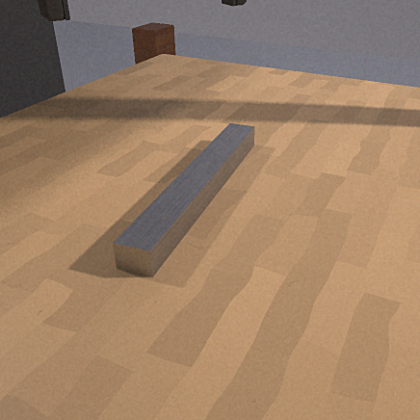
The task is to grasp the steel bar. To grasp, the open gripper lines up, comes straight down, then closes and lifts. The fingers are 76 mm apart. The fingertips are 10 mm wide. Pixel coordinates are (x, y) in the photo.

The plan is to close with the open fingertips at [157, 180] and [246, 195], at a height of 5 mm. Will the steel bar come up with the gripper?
Yes.
